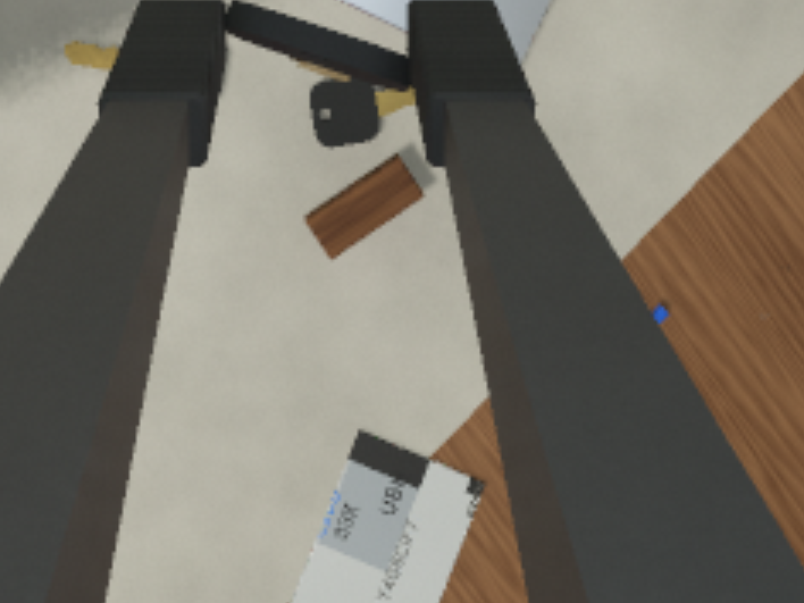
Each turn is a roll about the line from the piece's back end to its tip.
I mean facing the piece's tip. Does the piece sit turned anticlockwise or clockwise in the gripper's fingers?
anticlockwise
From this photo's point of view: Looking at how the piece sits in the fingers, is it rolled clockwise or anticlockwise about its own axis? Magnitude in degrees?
18° clockwise
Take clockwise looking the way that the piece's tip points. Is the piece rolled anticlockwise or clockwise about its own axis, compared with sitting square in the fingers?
clockwise
